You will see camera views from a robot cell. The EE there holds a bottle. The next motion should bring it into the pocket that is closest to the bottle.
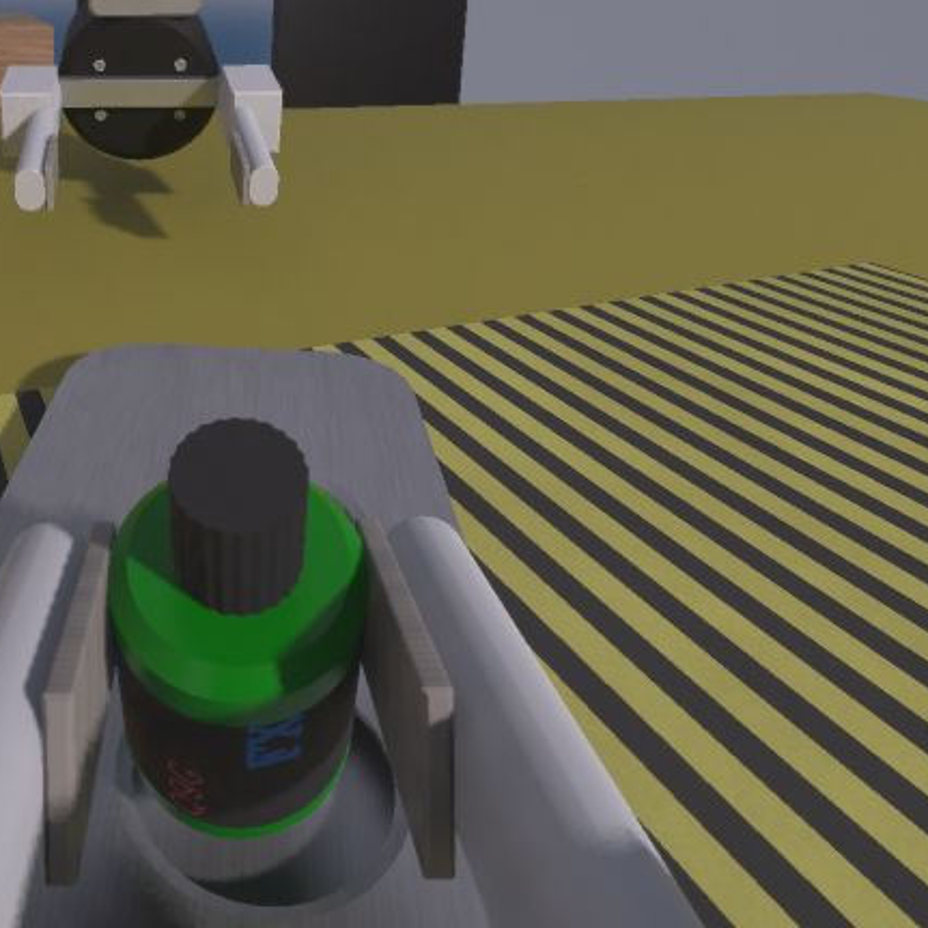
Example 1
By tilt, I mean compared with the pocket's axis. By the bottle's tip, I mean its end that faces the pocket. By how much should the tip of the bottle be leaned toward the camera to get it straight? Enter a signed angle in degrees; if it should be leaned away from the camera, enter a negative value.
18°
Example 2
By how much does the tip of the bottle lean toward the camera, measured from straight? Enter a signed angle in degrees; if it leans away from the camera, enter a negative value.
-18°
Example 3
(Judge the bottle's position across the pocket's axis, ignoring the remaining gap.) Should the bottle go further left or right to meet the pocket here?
right
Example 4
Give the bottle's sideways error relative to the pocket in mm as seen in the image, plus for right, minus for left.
-3.2 mm
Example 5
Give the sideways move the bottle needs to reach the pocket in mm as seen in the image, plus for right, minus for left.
+3.2 mm
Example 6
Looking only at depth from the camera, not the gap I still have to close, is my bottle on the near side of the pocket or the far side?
It's on the far side.
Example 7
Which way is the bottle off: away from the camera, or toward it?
away
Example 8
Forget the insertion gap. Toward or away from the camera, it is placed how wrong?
Too far away from the camera
